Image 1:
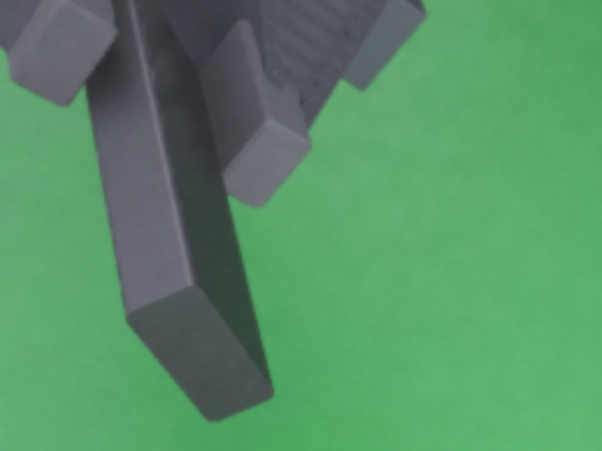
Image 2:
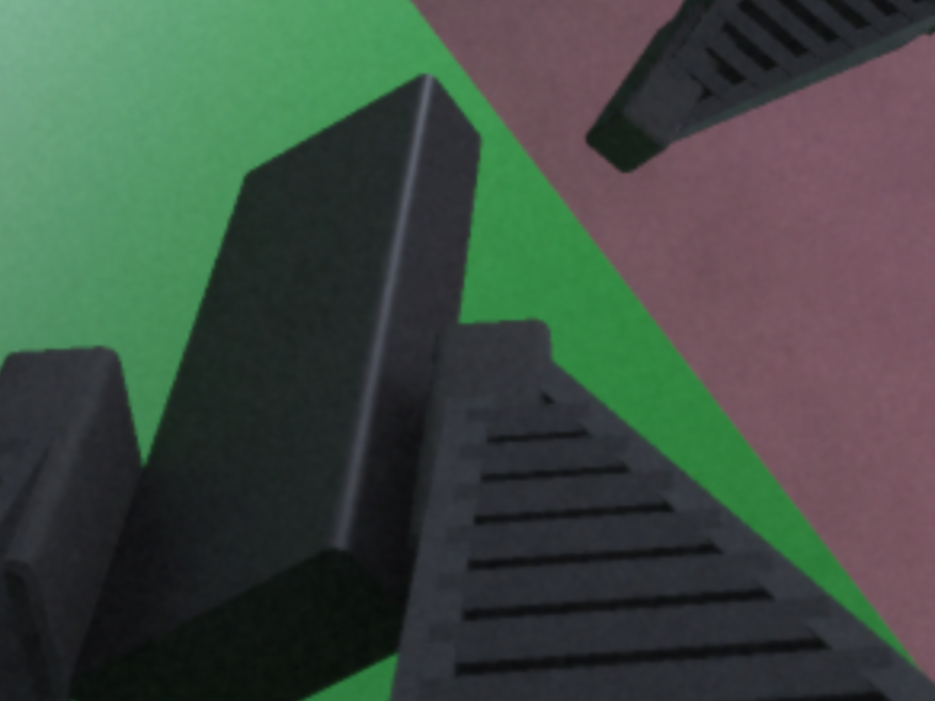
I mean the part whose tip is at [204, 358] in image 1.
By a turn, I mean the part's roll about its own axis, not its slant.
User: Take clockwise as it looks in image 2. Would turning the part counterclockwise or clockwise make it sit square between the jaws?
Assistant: Clockwise
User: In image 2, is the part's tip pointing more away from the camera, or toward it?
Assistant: Away
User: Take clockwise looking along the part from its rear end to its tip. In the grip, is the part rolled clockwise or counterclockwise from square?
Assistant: Counterclockwise
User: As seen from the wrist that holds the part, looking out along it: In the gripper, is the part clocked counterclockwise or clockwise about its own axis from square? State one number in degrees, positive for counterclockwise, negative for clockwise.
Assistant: 28.6
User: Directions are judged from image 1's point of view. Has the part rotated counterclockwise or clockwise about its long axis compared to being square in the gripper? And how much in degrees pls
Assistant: Clockwise, 28.6°
